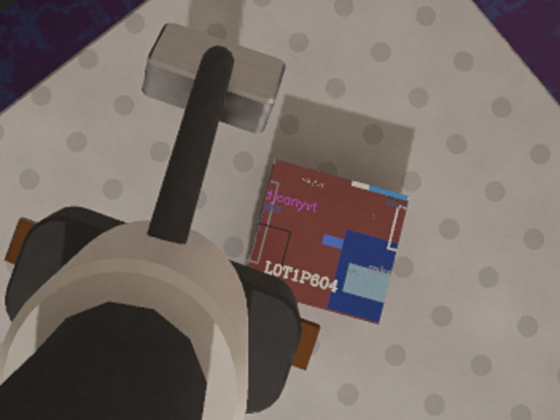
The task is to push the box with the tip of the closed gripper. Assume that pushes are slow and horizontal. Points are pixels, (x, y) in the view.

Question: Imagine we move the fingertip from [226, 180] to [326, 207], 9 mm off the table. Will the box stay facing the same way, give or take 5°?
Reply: No.

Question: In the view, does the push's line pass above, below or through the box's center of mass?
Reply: Above it
